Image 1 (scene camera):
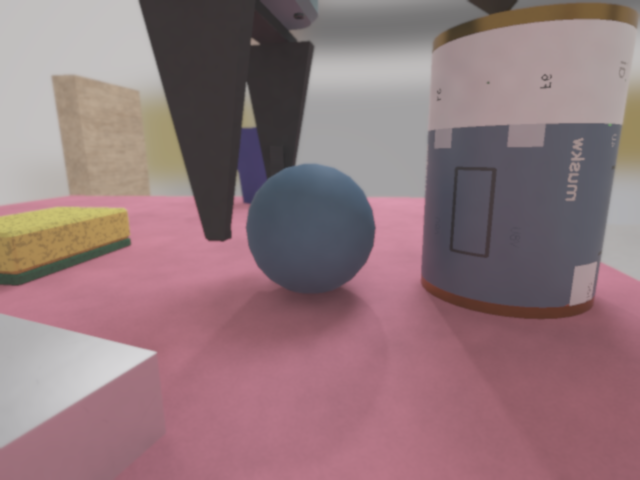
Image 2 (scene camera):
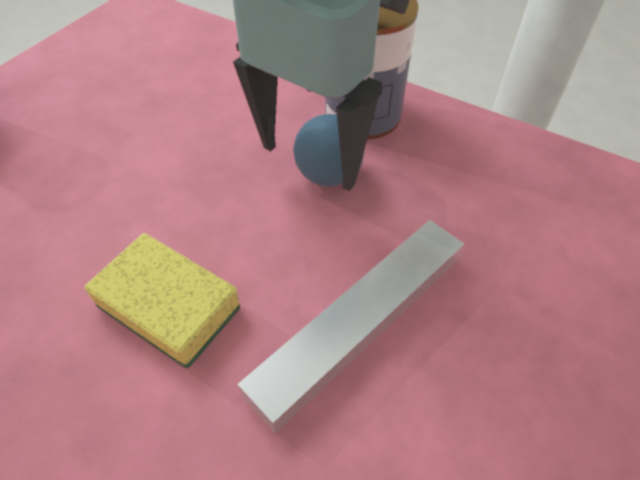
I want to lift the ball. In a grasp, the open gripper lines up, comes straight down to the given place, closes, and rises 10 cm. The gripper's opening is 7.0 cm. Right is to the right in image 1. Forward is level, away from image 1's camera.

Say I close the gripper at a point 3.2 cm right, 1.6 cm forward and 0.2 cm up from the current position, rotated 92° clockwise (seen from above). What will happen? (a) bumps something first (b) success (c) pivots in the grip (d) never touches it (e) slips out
e
